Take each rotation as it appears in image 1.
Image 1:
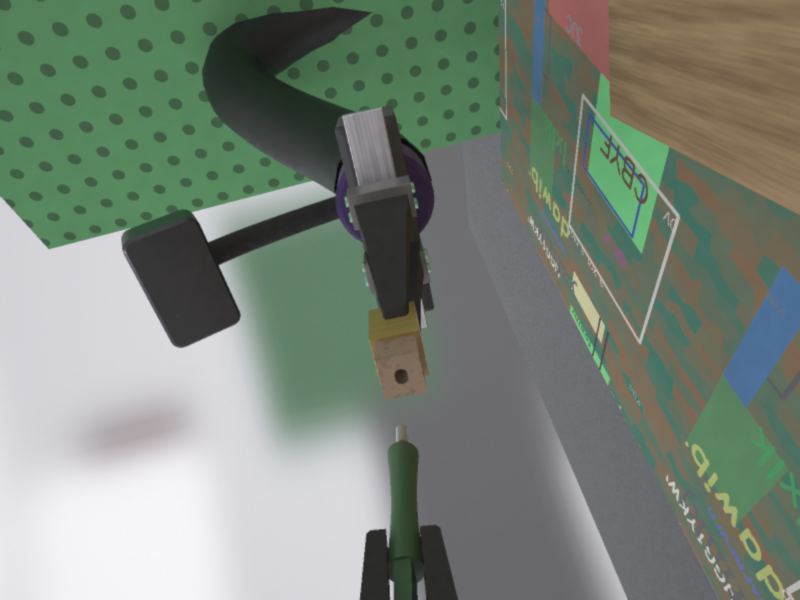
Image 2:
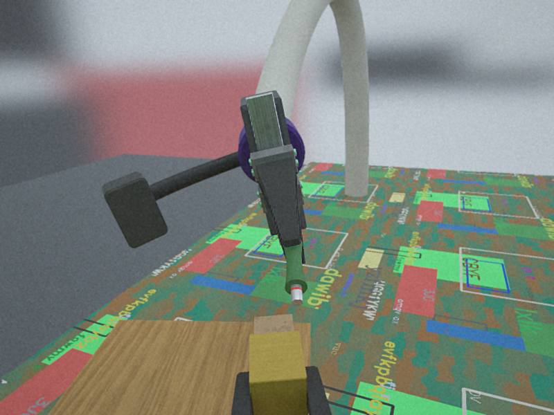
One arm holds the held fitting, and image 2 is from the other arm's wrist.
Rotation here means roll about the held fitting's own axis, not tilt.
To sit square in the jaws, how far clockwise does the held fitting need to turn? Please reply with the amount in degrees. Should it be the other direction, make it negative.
+8
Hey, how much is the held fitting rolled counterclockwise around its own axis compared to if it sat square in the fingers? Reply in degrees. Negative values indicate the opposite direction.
+8
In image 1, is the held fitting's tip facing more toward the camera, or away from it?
away
